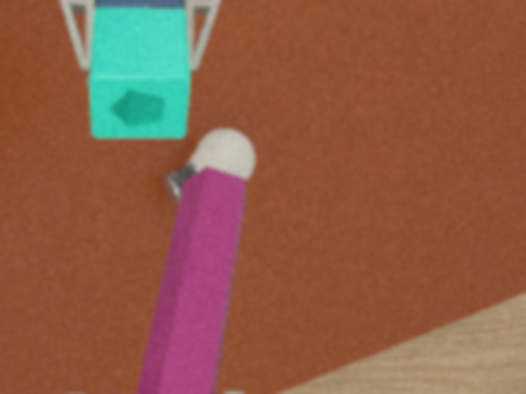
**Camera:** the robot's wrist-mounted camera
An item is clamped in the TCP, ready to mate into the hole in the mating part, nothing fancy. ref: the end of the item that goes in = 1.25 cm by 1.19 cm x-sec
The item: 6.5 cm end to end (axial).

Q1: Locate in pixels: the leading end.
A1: (217, 186)

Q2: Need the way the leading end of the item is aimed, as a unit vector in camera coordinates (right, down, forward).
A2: [0.20, -0.68, 0.70]

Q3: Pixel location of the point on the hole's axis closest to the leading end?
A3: (138, 211)

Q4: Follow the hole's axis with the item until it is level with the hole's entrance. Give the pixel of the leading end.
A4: (209, 83)

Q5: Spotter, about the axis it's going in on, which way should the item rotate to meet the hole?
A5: Clockwise

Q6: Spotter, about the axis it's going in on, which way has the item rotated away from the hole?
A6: Counterclockwise

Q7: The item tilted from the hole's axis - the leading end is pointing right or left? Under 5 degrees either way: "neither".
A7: Right

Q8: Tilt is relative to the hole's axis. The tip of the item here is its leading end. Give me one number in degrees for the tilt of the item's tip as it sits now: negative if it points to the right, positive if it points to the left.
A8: -13°

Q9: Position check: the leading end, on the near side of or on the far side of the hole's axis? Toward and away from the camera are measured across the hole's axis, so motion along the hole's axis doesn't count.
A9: Near side

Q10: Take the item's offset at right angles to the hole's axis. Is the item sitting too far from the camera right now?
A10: No

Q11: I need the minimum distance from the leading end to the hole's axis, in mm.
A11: 17.4
